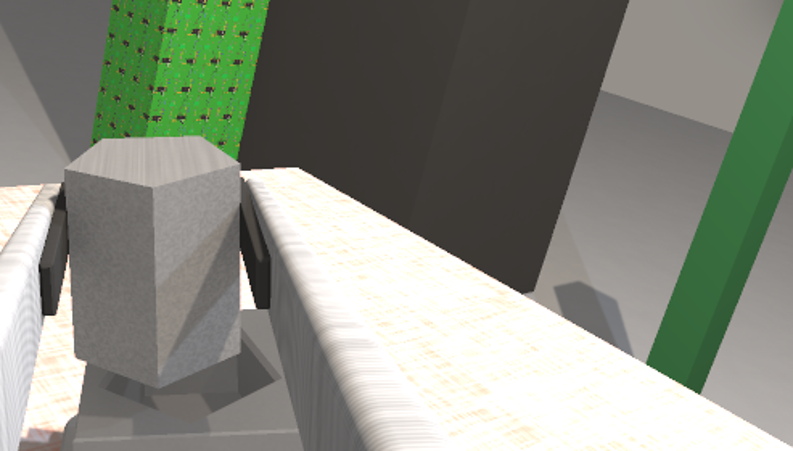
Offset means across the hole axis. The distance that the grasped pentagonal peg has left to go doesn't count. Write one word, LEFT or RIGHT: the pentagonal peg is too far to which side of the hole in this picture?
LEFT
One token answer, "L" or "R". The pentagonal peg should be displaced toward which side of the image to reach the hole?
R
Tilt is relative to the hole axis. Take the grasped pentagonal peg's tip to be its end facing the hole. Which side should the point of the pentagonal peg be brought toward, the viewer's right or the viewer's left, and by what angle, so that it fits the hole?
The viewer's right, 2°
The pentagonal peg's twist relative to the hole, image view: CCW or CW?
CCW
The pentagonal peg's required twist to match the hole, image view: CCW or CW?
CW
